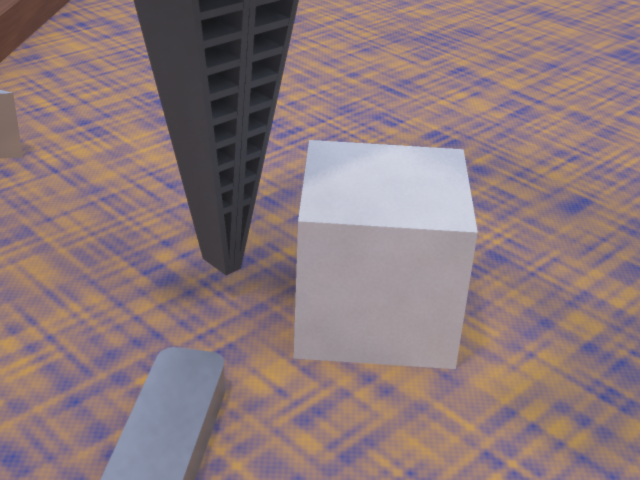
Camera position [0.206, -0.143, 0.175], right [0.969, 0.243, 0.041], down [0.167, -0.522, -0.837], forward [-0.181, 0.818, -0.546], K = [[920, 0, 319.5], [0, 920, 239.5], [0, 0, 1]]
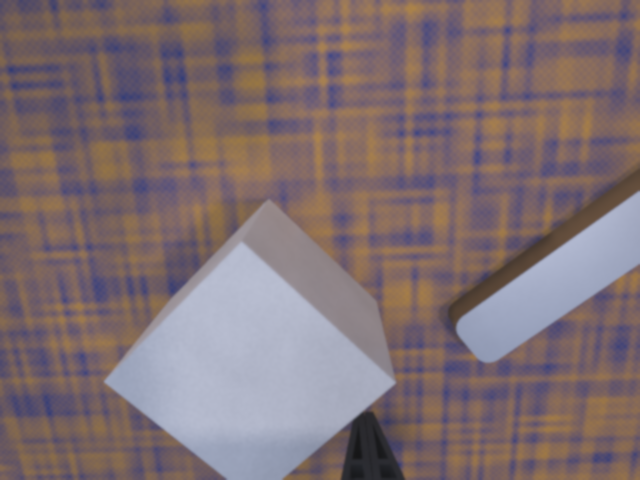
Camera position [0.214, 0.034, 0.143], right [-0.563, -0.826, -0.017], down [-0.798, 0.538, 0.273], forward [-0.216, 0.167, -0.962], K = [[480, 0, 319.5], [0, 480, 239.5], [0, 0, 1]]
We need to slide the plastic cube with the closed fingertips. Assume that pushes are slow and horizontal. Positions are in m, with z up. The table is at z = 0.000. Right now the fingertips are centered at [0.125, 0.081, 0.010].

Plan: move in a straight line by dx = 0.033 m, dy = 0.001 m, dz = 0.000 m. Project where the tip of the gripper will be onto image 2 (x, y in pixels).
[301, 352]

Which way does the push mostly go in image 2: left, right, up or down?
up

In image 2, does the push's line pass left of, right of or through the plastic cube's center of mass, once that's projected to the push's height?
Through it

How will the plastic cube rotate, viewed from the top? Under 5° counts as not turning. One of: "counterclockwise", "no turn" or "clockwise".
no turn
